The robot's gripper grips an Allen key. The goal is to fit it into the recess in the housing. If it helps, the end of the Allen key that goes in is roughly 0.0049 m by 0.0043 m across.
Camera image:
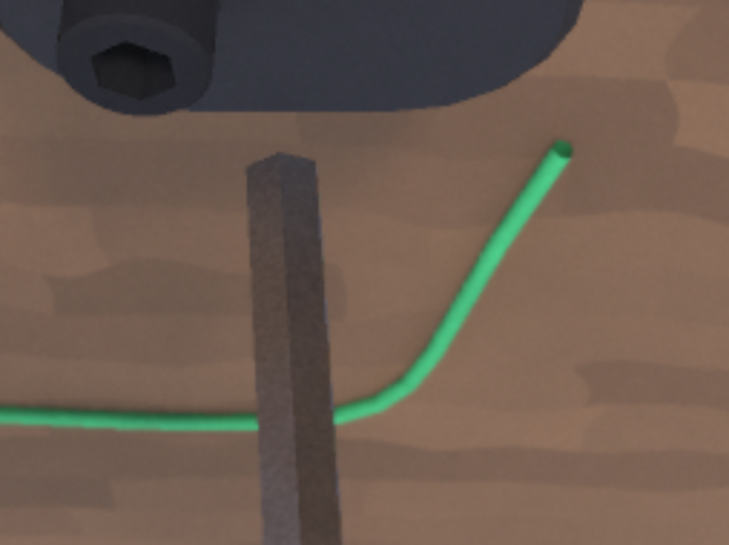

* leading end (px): (282, 171)

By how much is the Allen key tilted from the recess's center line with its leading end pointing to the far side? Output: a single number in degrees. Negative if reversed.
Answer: -1.9

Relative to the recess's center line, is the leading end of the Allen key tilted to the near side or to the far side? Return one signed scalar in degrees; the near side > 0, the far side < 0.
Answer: 1.9
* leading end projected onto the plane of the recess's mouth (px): (285, 121)
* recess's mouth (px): (133, 71)

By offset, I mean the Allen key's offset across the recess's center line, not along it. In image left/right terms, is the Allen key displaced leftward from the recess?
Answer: No

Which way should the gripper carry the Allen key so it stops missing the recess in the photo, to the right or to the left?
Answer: It should carry it to the left.
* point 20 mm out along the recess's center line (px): (99, 356)
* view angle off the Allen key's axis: 56.2°
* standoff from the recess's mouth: 3.8 mm
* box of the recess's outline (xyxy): [90, 42, 175, 98]

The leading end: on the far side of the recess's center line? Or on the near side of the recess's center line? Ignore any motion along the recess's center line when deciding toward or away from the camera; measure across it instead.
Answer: far side
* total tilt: 6.3°
